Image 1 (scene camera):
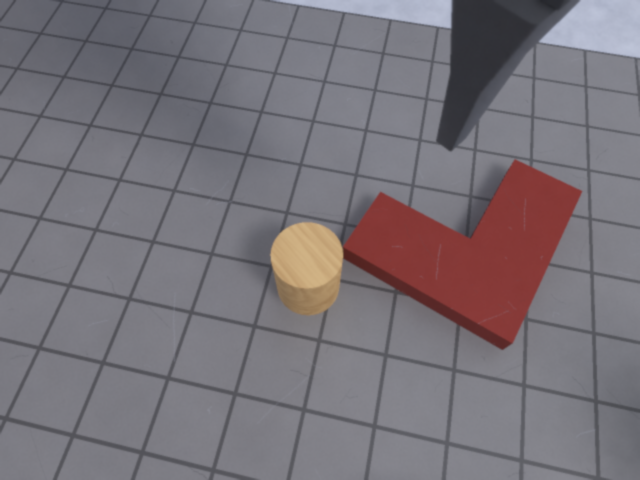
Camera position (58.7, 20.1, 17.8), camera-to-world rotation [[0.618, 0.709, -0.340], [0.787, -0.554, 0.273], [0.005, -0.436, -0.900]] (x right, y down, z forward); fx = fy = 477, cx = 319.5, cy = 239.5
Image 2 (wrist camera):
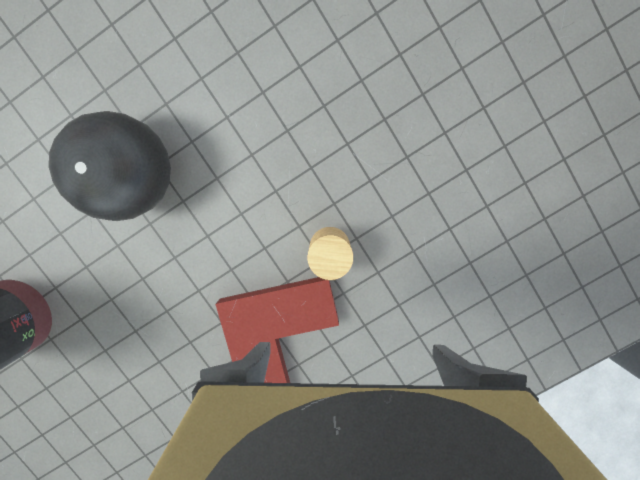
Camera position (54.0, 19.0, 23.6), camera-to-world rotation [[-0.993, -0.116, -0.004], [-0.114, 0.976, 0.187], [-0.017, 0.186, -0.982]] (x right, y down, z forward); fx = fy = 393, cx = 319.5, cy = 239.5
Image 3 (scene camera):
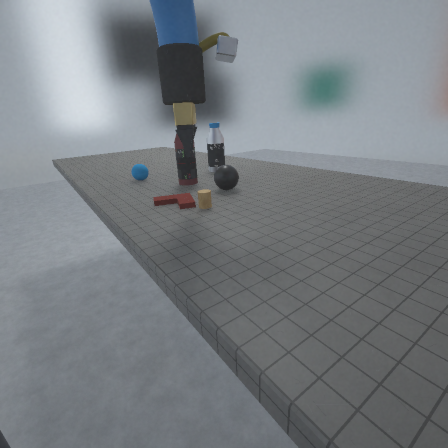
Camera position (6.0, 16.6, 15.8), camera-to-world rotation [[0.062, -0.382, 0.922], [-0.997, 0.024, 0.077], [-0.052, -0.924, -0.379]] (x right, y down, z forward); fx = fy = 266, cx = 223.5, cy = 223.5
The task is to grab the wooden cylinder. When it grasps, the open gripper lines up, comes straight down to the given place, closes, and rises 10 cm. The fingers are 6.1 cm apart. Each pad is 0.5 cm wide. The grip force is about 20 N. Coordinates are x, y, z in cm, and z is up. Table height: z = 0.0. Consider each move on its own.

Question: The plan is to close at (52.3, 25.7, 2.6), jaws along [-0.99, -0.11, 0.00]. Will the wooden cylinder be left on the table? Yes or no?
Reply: Yes

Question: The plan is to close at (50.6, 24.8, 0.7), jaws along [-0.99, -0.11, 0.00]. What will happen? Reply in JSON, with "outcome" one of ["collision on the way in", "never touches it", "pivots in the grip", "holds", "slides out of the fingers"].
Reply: {"outcome": "collision on the way in"}

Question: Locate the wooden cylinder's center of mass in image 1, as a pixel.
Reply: (307, 271)

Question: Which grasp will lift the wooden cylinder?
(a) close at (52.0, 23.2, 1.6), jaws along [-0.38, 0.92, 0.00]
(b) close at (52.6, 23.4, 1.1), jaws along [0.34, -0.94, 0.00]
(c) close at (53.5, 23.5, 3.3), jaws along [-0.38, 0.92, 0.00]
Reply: (b)

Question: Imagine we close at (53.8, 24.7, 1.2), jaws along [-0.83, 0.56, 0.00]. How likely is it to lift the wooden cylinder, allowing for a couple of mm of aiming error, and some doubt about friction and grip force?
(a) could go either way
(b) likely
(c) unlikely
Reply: a
